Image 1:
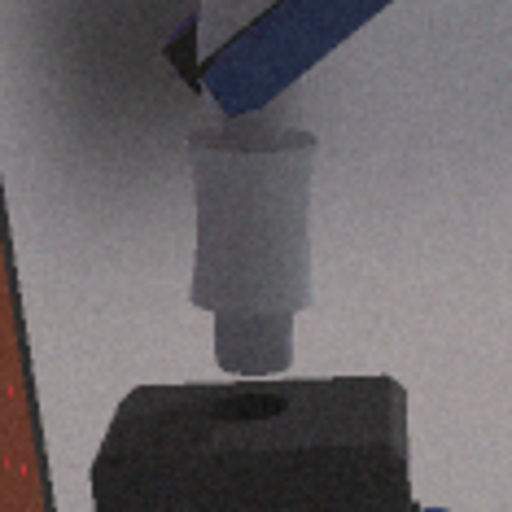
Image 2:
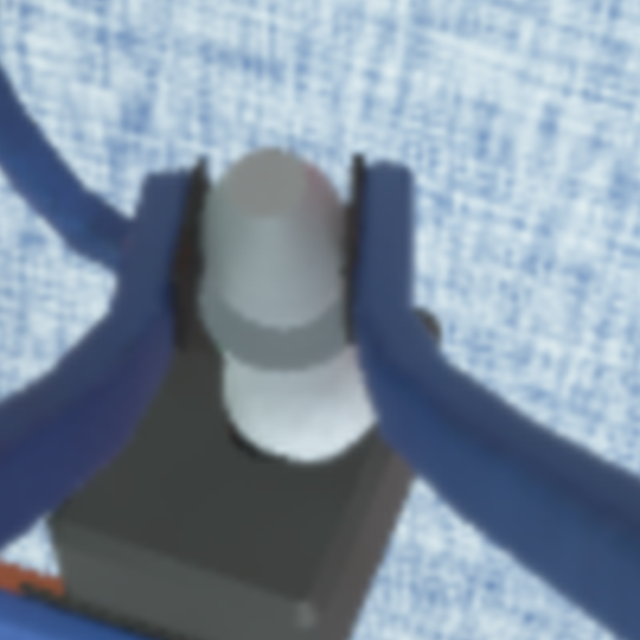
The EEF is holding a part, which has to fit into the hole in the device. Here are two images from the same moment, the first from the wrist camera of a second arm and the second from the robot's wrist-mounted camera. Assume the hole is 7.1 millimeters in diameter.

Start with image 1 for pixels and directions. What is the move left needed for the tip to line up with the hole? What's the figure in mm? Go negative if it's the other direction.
0.9

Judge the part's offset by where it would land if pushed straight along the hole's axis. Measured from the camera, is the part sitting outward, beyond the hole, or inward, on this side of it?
Outward

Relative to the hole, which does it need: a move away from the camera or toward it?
toward

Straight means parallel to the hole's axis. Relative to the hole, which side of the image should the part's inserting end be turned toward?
Right

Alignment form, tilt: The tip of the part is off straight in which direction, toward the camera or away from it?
The tip is off straight by 2° away from the camera.

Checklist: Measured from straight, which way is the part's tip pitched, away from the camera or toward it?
The tip is pitched 2° away from the camera.
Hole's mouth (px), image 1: (247, 406)
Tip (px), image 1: (254, 363)
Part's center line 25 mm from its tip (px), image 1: (251, 65)
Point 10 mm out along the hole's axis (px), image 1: (237, 291)
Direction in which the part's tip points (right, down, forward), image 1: [-0.04, 0.92, 0.40]
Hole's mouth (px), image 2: (277, 413)
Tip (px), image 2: (312, 415)
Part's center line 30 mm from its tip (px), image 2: (271, 209)
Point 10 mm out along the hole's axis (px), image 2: (272, 345)
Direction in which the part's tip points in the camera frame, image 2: [-0.02, 0.51, 0.86]
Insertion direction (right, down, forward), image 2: [-0.07, 0.56, 0.83]
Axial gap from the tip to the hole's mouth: 2.9 mm
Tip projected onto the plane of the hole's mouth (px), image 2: (313, 434)
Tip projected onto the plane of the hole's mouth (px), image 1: (256, 395)
